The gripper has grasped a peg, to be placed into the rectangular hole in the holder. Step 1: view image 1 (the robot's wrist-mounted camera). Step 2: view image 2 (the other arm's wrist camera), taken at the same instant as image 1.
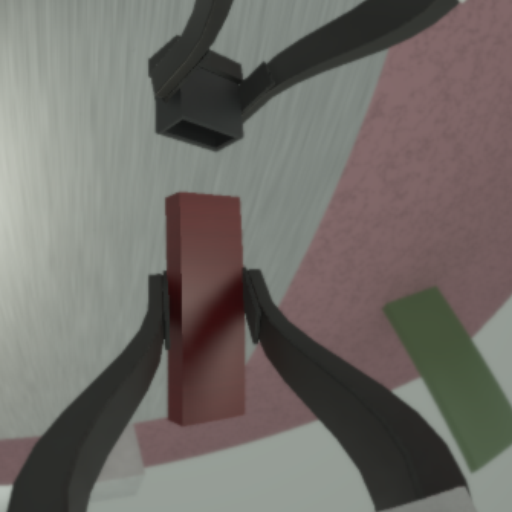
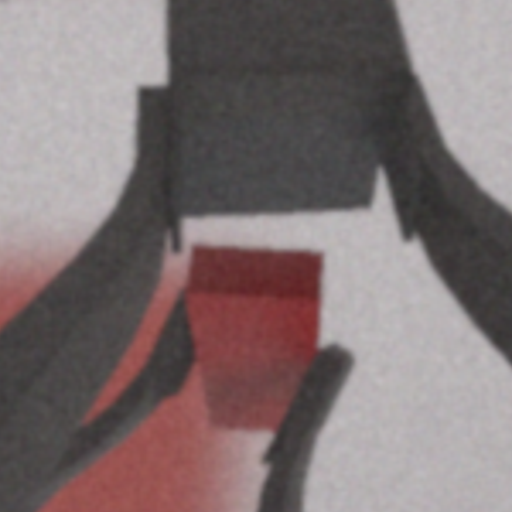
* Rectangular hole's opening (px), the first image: [200, 136]
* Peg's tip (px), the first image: [203, 197]
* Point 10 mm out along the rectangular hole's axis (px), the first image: [202, 165]
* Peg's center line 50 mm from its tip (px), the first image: [206, 368]
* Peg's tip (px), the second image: [255, 271]
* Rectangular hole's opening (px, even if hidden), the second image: [273, 178]
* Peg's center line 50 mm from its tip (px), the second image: [262, 387]
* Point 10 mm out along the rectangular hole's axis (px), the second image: [270, 219]
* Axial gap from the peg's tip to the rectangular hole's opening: 21.4 mm
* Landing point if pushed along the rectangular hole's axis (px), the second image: [261, 187]
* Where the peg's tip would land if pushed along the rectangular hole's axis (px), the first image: [199, 132]
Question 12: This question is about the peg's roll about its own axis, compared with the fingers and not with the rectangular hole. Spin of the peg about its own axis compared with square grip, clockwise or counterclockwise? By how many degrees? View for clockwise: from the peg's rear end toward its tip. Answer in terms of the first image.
Clockwise, 27 deg
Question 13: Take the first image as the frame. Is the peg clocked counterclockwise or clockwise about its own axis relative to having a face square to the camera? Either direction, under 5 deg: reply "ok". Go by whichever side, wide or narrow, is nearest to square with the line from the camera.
Clockwise
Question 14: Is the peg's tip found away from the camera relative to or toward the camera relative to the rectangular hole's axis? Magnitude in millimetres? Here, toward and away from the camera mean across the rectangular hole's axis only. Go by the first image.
Toward, 2.5 mm
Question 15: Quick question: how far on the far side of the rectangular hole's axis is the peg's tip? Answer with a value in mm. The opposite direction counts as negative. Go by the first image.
-2.5
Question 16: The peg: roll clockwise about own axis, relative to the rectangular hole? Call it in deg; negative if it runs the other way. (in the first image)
-9
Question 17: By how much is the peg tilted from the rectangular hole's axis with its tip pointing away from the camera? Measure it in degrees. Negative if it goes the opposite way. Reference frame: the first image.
-7
